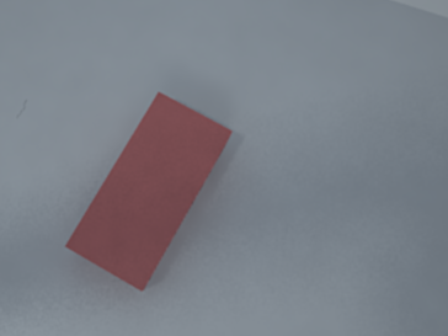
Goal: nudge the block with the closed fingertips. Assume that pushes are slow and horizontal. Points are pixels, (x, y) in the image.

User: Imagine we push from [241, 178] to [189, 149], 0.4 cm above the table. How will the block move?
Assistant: It slides, and turns counterclockwise by about 25° (seen from above).
